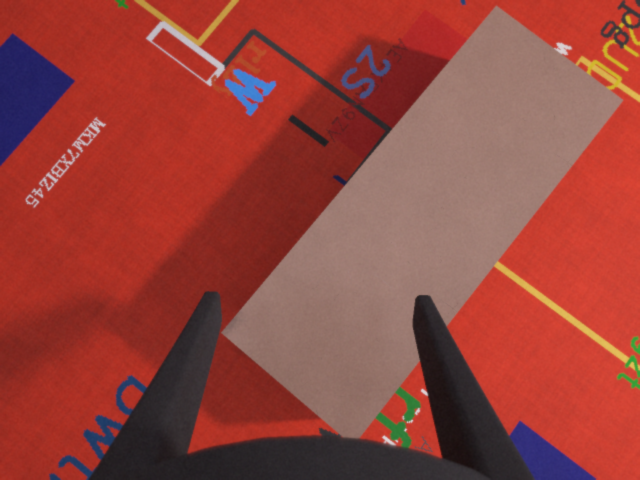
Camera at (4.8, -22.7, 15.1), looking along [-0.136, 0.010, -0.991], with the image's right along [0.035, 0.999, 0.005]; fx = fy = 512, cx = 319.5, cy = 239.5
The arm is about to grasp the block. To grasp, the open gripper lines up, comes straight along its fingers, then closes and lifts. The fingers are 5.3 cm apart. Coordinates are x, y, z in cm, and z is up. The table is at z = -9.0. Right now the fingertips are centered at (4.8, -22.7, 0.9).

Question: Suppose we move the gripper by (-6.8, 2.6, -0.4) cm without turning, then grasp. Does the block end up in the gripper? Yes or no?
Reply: No

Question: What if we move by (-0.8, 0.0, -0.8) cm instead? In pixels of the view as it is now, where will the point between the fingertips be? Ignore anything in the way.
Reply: (316, 281)

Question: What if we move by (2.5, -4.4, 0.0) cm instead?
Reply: (155, 407)
